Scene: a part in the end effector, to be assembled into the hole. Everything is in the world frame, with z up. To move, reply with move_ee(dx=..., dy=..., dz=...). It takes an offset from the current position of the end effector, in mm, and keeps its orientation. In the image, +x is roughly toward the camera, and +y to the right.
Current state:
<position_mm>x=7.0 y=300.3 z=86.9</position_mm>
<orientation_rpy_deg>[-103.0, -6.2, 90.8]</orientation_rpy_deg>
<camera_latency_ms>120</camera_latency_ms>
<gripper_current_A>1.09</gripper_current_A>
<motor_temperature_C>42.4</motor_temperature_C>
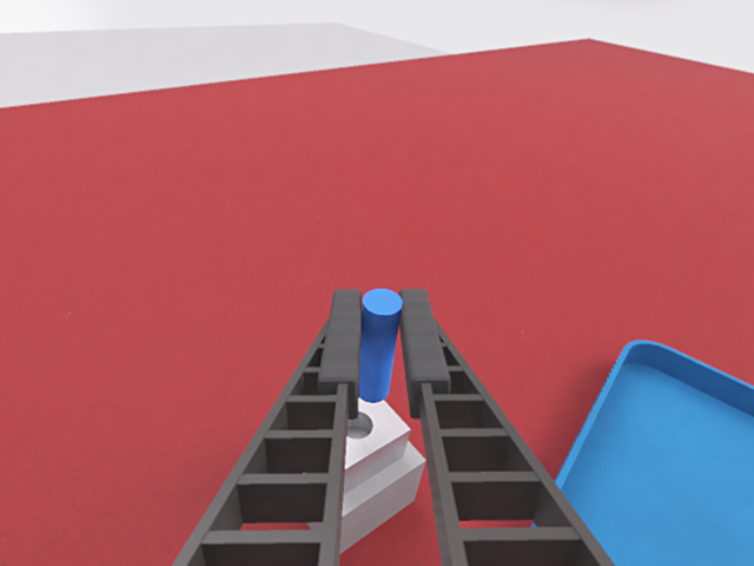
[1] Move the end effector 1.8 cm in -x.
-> move_ee(dx=-18.0, dy=0.0, dz=0.0)
